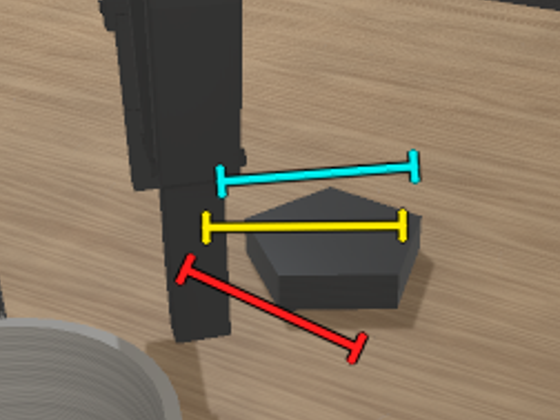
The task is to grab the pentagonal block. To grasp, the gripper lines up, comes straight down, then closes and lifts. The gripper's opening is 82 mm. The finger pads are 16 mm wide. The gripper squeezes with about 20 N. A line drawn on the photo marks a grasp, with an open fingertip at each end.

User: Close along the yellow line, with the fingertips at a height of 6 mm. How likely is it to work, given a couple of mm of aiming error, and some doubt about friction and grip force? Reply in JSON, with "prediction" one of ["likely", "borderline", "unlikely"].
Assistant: {"prediction": "unlikely"}
